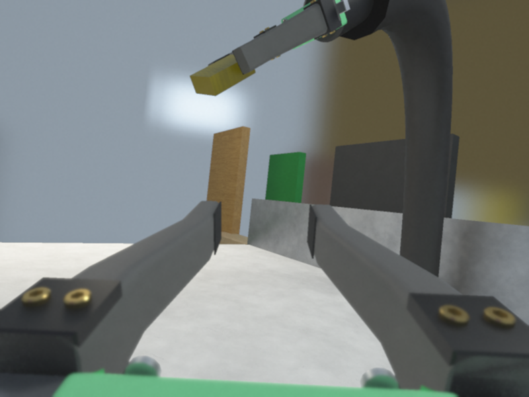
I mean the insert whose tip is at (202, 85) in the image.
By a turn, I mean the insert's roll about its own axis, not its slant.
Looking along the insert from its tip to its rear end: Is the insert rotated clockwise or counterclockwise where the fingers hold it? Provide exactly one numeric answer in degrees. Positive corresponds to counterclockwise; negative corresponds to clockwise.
-17
